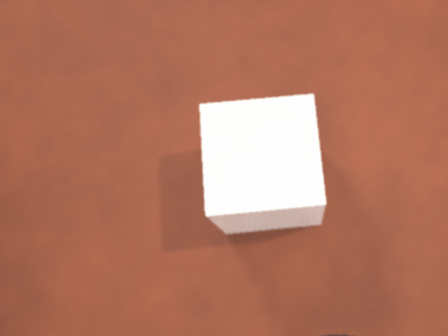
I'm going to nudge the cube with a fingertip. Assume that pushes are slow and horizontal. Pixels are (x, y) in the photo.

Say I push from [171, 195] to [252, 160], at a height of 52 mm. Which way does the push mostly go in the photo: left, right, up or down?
right

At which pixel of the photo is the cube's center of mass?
[266, 169]

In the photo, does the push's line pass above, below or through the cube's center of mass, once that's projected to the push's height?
Through it

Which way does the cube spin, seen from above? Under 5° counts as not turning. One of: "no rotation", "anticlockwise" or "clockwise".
no rotation
